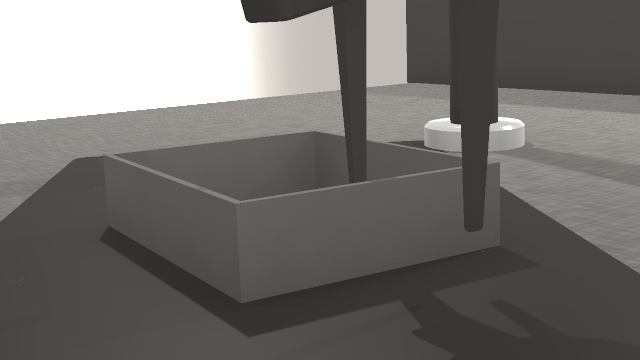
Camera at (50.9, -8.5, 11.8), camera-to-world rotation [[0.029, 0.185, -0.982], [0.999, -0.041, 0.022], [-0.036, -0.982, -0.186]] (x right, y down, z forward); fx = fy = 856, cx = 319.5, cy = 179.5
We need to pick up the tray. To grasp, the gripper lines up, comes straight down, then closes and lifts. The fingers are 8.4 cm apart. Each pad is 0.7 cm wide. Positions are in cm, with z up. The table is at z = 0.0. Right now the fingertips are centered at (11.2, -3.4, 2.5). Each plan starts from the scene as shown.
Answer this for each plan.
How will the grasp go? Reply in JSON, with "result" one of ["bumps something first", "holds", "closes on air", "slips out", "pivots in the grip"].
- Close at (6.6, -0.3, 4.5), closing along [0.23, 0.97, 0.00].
{"result": "closes on air"}
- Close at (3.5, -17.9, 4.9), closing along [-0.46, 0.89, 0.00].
{"result": "closes on air"}
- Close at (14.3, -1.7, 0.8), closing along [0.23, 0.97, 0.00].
{"result": "bumps something first"}
